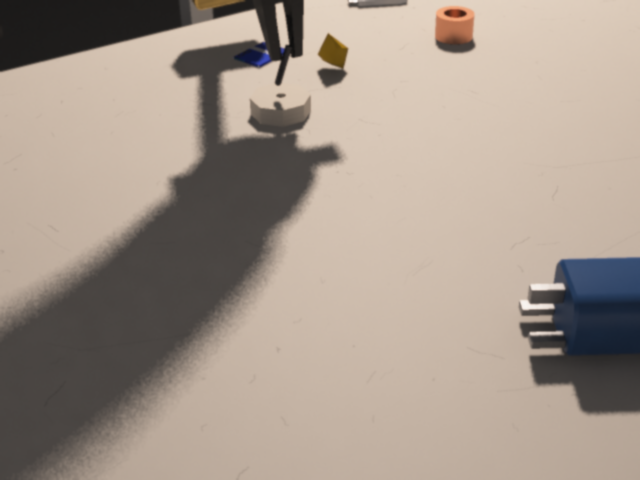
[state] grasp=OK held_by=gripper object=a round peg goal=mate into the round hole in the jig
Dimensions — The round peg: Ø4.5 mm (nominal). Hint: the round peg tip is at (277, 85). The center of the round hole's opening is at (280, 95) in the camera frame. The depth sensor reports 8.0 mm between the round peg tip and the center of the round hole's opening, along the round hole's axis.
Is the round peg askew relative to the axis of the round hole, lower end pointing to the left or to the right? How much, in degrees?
18.1° left

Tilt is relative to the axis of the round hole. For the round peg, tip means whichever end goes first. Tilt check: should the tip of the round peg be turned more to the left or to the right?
right

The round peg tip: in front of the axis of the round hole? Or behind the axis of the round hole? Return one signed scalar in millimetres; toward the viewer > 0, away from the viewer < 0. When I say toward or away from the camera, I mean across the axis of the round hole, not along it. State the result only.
2

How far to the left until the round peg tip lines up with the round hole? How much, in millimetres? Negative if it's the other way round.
-2

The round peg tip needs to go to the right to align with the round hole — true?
yes

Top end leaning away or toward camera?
away

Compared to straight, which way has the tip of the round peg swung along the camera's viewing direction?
Toward the camera
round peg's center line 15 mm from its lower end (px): (283, 63)
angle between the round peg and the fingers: 25.6°
